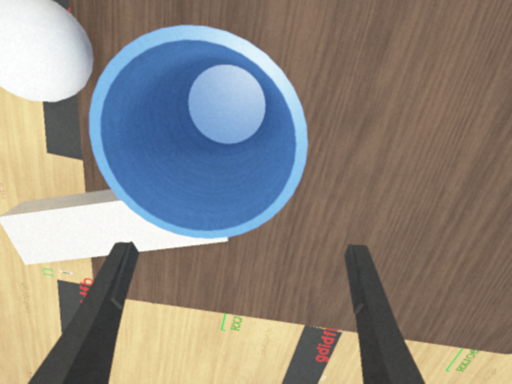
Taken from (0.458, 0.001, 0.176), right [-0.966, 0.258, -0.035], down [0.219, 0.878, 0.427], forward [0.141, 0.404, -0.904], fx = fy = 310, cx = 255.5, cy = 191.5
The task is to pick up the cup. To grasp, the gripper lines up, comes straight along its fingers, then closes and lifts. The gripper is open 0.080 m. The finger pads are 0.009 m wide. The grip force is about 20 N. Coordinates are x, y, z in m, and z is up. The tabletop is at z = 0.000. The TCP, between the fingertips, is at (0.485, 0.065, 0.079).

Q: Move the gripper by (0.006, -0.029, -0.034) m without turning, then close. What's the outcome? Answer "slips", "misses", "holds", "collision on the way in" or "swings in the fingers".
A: holds

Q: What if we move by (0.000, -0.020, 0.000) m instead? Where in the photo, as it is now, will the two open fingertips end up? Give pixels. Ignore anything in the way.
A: (113, 200) and (337, 202)

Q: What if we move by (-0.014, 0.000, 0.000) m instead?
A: (170, 239) and (384, 242)

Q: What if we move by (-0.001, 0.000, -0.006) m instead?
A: (144, 237) and (345, 240)

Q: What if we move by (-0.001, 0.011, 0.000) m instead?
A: (150, 268) and (353, 271)

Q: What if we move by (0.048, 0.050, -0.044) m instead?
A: (127, 285) and (260, 288)

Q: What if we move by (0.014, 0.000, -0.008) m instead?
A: (113, 242) and (307, 245)
